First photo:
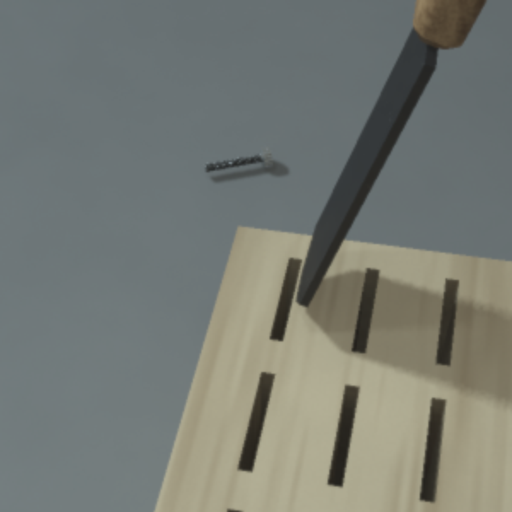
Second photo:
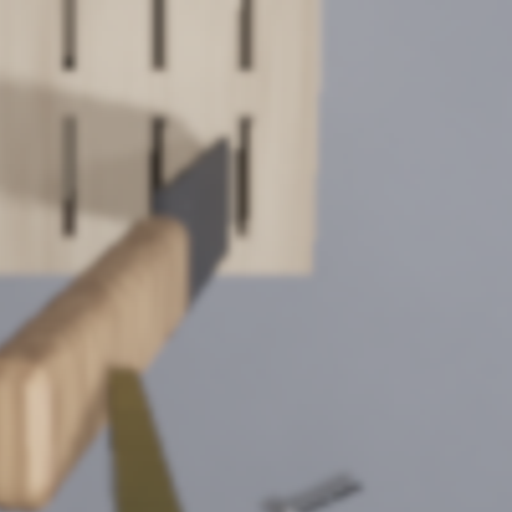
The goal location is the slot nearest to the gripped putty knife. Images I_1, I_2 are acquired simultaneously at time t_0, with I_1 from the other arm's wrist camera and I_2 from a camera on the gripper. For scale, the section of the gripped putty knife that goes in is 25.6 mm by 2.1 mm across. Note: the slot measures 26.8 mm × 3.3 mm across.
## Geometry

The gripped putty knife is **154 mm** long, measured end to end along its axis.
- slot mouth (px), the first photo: (286, 298)
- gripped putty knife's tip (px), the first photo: (300, 287)
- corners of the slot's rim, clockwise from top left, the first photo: (289, 257), (302, 259), (283, 341), (269, 339)
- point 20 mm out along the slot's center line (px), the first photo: (288, 236)
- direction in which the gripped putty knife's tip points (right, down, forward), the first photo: [-0.25, 0.51, 0.82]
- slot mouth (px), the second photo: (243, 177)
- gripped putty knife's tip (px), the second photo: (231, 187)
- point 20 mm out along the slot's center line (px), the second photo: (257, 193)
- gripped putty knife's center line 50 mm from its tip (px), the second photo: (187, 237)
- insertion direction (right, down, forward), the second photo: [0.00, -0.19, 0.98]
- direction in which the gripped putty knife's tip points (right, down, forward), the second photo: [0.29, -0.20, 0.94]
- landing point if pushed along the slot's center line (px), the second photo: (229, 186)
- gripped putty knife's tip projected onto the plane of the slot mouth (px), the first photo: (300, 293)
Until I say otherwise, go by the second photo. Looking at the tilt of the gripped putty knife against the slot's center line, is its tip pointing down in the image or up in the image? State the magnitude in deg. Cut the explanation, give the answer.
up, 1°
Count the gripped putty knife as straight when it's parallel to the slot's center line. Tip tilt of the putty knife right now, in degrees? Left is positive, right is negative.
-17°
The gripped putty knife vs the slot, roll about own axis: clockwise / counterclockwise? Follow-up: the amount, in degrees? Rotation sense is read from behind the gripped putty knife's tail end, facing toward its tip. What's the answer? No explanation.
counterclockwise, 1°
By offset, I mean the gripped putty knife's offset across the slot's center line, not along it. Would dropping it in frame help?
No
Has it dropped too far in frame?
Yes
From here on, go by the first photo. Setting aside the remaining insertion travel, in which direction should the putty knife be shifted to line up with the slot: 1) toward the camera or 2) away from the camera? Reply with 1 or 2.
1
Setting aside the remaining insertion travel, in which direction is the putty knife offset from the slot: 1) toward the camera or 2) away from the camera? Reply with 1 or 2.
2
